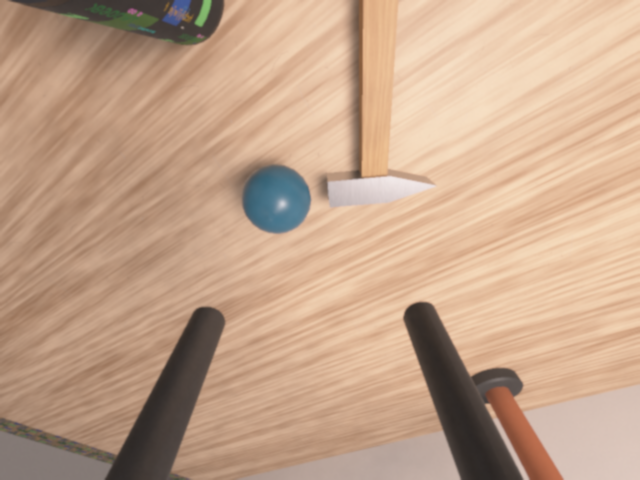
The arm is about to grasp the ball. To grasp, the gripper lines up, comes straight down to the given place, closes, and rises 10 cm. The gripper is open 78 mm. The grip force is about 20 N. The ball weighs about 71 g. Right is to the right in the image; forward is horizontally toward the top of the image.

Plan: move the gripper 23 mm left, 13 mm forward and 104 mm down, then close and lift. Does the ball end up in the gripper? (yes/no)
no

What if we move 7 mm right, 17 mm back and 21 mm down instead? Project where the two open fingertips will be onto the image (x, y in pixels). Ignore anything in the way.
(256, 308) and (398, 305)

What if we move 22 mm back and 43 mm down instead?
(253, 285) and (376, 283)

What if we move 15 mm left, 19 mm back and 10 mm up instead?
(193, 365) and (369, 361)

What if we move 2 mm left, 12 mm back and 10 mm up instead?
(218, 355) and (400, 351)
